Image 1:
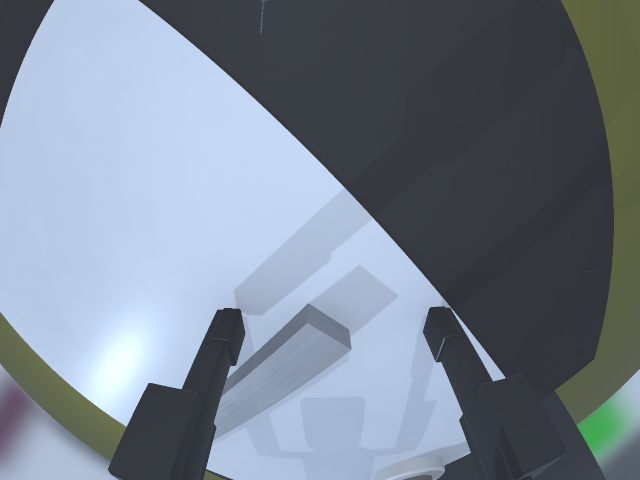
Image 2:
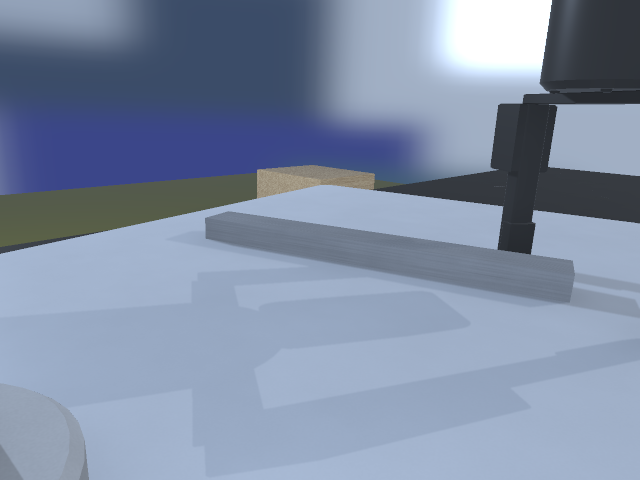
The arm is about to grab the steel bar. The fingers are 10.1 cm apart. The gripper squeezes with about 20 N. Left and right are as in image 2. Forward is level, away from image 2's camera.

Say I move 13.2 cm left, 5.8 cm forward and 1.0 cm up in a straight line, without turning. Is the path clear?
Yes.
